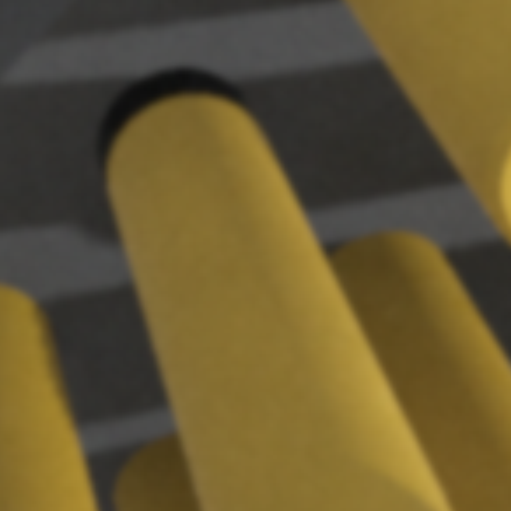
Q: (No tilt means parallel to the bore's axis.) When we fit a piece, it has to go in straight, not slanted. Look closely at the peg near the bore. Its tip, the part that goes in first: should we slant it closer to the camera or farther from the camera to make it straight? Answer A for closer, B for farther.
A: A
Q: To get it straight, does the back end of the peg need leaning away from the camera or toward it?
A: Away from the camera
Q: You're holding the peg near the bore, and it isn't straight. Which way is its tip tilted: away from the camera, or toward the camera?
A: away
